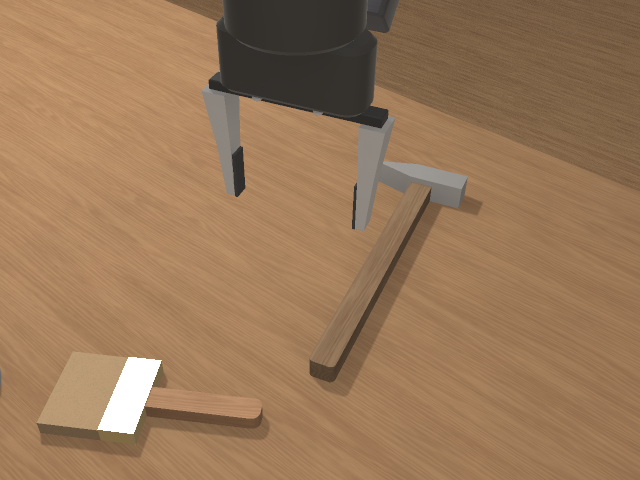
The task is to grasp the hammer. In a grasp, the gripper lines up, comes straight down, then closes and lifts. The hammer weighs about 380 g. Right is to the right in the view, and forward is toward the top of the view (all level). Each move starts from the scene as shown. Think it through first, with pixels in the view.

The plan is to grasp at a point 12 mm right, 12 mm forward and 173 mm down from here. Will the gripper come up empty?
Open fingertips: (270, 367) and (359, 397)
Their height above the table: 14 mm
Way in: clear.
Between the pads: nothing. They close 10 mm to the side of it.
Answer: Yes.

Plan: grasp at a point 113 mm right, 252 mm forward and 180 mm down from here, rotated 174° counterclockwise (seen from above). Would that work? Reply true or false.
Open fingertips: (384, 186) and (450, 208)
Their height above the table: 7 mm
Way in: clear.
The fingers overlap it by 10 mm from their tips.
Width at the pads: 22 mm
Once gripped, the pads press on it about 5° from head-on.
Weight: about 380 g
Center of mass: (420, 195), 2 mm horizontally from the middle of where it's gripped
The pads can hold that.
Answer: true

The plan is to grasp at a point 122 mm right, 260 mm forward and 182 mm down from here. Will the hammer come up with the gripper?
Open fingertips: (391, 186) and (459, 203)
Their height above the table: 5 mm
Way in: a finger hits the hammer at (393, 168).
Answer: No
